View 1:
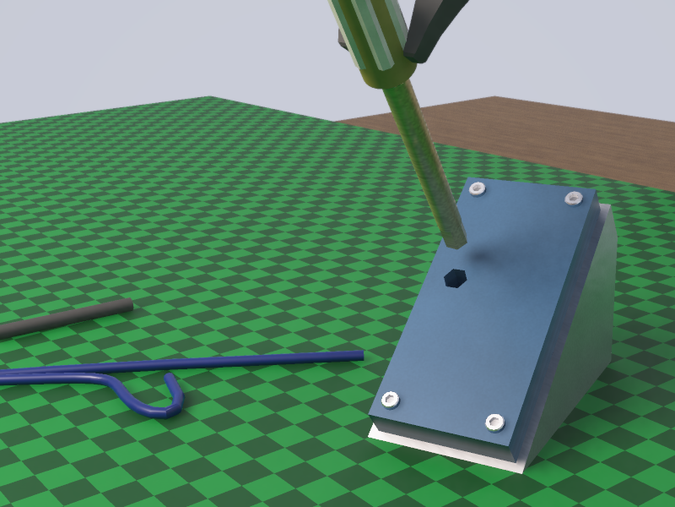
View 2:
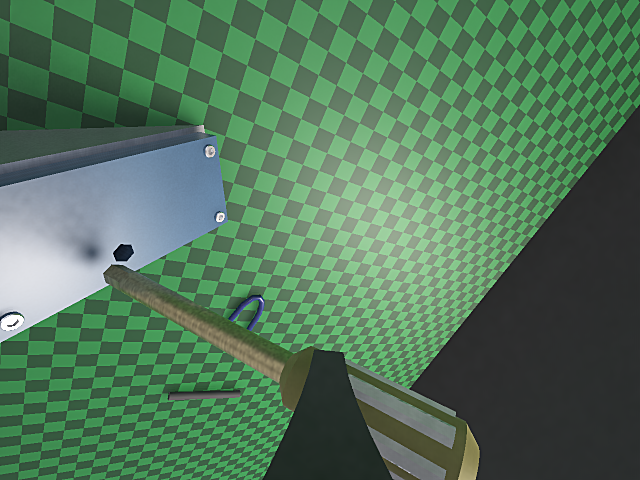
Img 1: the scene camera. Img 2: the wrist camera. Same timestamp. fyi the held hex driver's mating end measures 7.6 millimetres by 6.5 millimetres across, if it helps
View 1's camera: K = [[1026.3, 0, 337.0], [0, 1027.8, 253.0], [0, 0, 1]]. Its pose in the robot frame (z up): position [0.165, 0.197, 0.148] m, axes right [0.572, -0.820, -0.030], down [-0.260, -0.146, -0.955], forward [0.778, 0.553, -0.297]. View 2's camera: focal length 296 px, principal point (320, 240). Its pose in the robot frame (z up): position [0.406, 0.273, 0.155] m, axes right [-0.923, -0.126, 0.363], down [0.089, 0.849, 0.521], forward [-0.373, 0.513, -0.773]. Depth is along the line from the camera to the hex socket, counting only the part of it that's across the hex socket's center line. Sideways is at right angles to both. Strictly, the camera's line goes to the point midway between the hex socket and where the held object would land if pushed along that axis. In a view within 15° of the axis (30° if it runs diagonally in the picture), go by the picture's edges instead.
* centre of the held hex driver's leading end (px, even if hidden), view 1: (456, 240)
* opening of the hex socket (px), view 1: (455, 278)
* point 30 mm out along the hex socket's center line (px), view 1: (430, 218)
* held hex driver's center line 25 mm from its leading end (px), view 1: (437, 191)
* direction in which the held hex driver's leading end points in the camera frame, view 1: [0.31, 0.56, 0.76]
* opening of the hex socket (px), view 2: (123, 252)
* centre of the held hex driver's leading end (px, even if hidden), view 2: (113, 273)
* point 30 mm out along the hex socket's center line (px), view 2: (175, 282)
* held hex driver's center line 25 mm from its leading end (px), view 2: (160, 299)
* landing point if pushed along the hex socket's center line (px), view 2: (100, 264)
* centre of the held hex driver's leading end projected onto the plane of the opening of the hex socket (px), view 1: (463, 256)
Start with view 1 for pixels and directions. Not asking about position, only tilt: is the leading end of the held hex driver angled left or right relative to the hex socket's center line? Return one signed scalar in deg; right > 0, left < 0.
-0.3
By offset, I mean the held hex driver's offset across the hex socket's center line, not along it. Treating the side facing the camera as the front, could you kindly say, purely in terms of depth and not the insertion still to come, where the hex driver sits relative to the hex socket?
Behind it
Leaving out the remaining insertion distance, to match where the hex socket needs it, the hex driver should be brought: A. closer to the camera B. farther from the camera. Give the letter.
A
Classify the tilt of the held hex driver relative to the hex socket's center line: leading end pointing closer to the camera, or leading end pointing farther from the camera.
farther
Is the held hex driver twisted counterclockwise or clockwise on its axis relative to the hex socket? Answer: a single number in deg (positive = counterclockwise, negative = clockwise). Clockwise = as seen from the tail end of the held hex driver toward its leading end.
-6.4
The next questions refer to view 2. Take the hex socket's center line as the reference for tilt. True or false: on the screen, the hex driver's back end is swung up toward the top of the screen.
True
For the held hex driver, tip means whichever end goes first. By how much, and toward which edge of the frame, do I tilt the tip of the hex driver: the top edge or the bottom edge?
2.5° toward the top edge
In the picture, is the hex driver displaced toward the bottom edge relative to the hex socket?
Yes
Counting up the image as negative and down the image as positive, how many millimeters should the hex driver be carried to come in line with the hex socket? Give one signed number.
-8 mm
